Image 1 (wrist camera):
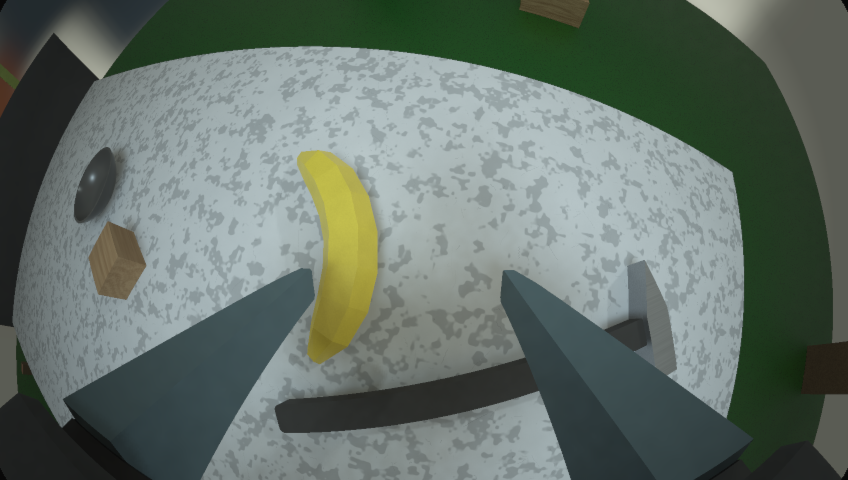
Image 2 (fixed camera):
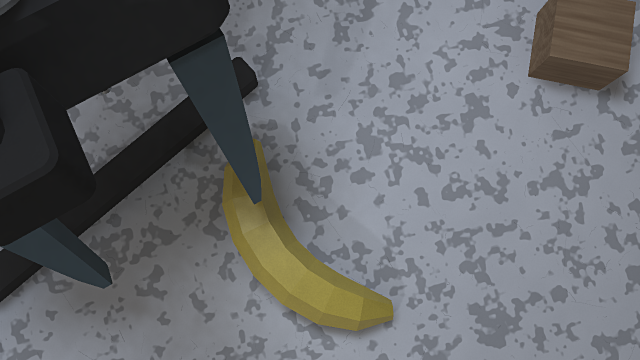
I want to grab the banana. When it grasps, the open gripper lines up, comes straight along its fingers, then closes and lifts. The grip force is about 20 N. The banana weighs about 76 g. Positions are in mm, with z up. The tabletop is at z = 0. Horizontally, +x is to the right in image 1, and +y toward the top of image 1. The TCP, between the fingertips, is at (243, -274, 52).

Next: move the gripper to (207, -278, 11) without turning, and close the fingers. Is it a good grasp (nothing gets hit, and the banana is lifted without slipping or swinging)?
Yes

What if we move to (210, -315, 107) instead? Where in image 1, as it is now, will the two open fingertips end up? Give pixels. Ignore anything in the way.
(163, 379) and (421, 428)

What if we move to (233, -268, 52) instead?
(295, 268) and (479, 271)
